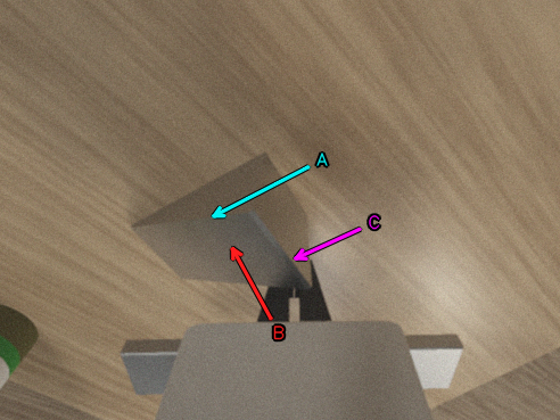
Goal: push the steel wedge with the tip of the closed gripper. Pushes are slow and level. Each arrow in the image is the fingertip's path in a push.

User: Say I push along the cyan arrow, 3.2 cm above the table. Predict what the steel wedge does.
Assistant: It slides, and turns counterclockwise by about 35° (seen from above).
